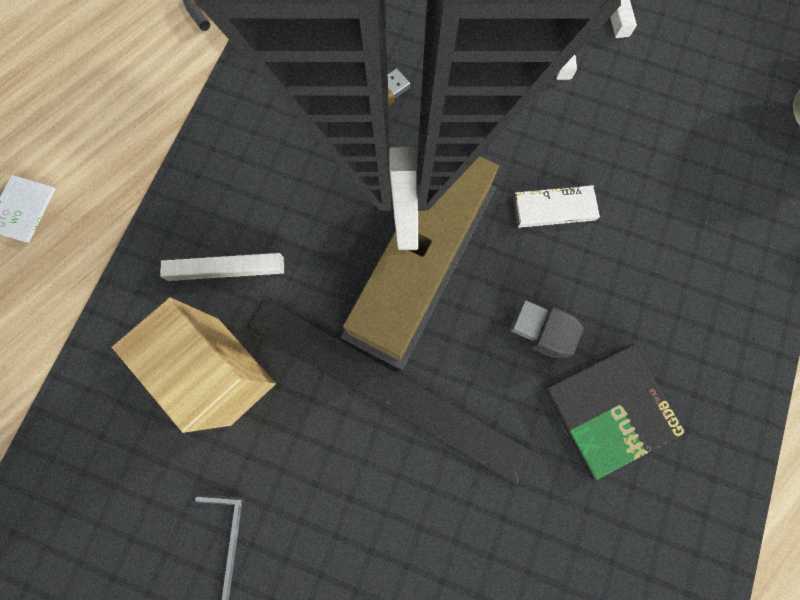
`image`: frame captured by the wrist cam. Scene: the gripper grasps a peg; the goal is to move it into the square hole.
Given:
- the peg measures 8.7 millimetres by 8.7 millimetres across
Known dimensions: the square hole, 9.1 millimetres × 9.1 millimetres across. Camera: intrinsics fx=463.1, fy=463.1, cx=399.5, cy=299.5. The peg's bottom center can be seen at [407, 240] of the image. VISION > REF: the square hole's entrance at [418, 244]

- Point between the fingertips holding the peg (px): [403, 186]
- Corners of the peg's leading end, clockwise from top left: [397, 231], [417, 231], [418, 249], [397, 249]
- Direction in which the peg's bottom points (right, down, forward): [0.04, 0.31, 0.95]
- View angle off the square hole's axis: 19.3°
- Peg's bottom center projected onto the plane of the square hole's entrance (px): [407, 245]

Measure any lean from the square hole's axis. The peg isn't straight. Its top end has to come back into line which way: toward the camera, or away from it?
toward

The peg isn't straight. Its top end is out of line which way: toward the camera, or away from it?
away

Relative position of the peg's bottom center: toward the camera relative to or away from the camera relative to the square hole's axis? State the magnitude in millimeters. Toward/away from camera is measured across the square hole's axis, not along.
Toward, 1.2 mm

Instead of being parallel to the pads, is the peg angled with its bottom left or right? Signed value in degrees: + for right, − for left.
2.4

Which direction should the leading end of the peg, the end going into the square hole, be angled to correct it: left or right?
left

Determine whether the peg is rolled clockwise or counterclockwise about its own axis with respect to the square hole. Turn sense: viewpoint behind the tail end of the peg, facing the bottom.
Counterclockwise
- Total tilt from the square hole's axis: 6.2°
